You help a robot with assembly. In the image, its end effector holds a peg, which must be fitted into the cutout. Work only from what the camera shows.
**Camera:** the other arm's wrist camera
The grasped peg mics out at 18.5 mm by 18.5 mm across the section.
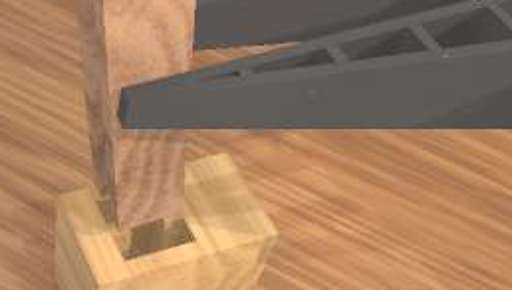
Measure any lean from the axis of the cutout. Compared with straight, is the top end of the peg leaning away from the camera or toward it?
Toward
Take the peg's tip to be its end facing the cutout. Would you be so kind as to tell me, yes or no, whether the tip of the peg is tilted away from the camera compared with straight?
Yes
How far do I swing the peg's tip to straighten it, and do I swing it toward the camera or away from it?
3°, toward the camera
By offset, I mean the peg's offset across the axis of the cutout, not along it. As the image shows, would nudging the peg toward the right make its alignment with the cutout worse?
No
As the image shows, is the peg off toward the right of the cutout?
No
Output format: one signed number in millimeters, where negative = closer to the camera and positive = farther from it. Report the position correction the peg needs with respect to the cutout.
-5
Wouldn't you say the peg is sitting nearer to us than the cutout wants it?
No
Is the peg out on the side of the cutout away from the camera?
Yes
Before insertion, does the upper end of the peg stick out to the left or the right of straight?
left
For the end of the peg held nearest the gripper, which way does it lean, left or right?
left
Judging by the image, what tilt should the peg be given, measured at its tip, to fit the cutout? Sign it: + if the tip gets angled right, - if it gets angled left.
-7°
